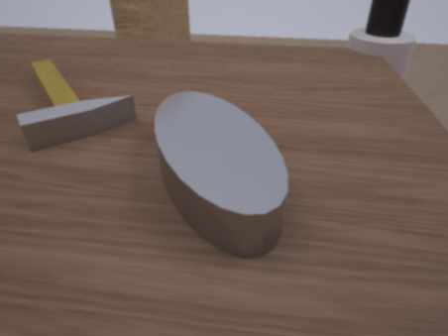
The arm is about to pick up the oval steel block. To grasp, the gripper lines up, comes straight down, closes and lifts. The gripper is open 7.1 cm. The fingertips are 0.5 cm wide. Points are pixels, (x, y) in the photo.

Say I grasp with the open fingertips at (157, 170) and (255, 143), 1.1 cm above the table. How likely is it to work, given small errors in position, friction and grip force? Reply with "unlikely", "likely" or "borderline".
borderline
